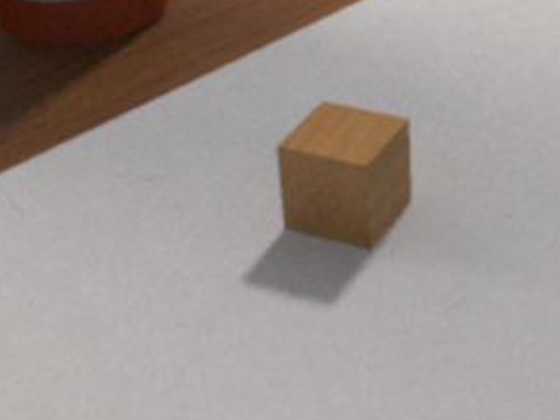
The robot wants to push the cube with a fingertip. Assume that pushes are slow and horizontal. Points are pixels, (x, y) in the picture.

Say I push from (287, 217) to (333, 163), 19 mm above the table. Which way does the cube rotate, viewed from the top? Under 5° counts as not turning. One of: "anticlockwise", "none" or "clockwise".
none
